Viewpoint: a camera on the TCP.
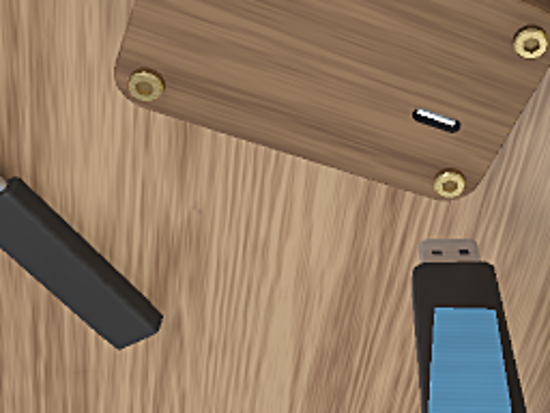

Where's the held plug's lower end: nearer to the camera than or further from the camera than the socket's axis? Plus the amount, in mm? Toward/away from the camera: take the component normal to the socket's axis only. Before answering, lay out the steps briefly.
Tip at [447, 245], socket at [436, 120]
Gap along the axis ≈ 30.1 mm
Pushed straight in, it lands at [440, 118]
Its miss has a component of 1.6 px nearer to the camera
Scale that way ≈ 4.82 px/mm
Offset = 1.6 / 4.82 = 0.3 mm
Answer: nearer, 0.3 mm
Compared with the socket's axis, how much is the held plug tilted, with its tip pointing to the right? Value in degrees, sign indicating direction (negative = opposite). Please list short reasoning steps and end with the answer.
Tip at [447, 245]
10 mm back along its center line: [455, 292]
If it were straight, that would be at [450, 299]
The difference has a component of 4.5 px to the right
At about 7.75 px/mm, that's 4.5 / 7.75 = 0.6 mm
Its back end leans asin(0.6 / 10) = 3° that way, so its tip points to the left
Answer: -3
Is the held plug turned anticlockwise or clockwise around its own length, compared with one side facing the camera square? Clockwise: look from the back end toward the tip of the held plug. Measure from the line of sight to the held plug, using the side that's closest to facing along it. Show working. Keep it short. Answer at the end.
Across its tip, its midline runs from [418, 245] to [476, 244]
Square to the camera, that would run from [418, 249] to [476, 240]
So it's rolled about 10° clockwise
Answer: clockwise
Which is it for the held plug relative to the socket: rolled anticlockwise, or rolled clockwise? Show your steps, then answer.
Across its tip, its midline runs from [418, 245] to [476, 244]
Matched to the socket, that would run from [420, 236] to [474, 253]
So it's rolled about 21° anticlockwise
Answer: anticlockwise
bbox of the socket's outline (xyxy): [412, 108, 460, 132]
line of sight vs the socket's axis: 36°
